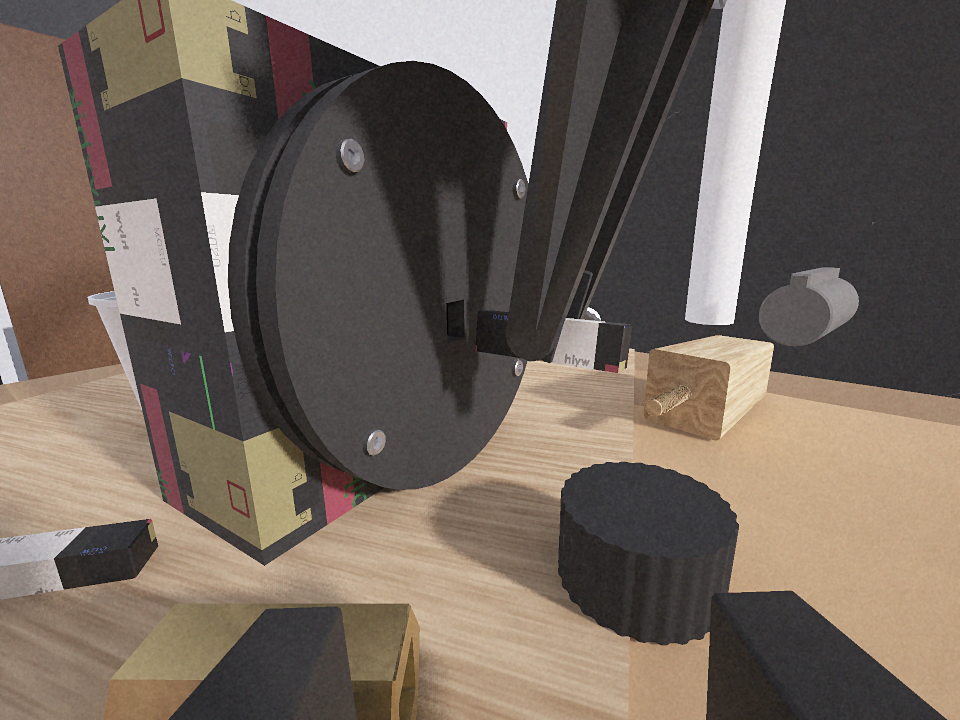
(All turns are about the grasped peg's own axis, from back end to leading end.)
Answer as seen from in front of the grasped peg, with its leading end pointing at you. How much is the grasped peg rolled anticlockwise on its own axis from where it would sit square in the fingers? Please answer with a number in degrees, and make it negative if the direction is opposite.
11
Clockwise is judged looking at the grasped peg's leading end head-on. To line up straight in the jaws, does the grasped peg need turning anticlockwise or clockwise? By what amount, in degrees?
11° clockwise
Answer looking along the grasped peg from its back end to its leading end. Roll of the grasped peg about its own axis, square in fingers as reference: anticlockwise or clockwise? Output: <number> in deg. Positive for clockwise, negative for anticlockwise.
11
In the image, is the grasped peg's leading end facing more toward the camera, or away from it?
Away
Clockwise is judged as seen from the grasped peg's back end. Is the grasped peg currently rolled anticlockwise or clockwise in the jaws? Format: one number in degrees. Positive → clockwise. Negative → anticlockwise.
11
